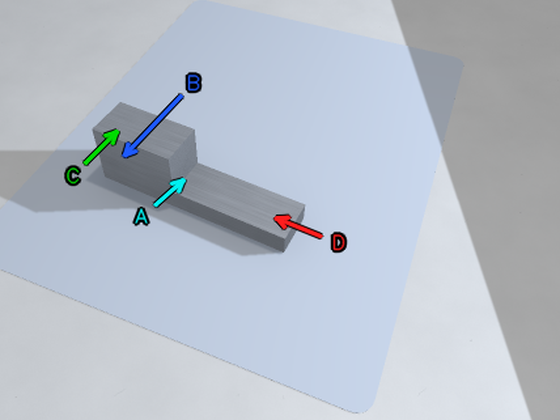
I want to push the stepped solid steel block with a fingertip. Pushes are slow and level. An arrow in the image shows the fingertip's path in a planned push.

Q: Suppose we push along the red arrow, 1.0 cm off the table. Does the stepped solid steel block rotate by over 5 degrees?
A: No.
